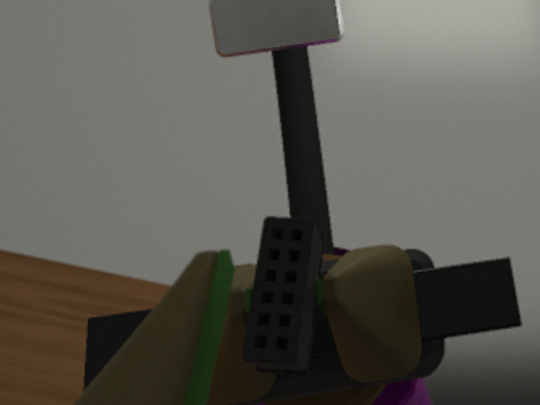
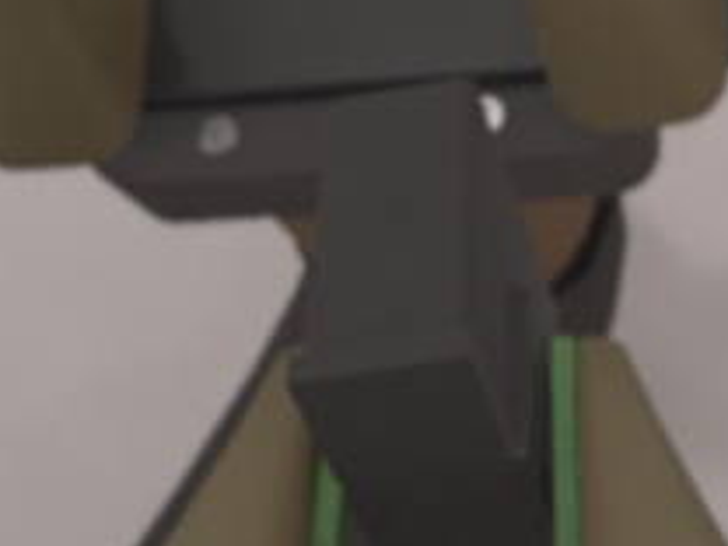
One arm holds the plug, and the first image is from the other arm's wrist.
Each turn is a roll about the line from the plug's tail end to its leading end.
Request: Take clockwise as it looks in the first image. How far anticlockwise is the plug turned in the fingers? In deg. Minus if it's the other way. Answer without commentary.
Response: -11
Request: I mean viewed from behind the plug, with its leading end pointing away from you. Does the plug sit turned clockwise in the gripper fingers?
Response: no
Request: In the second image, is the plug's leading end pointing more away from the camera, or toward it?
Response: away
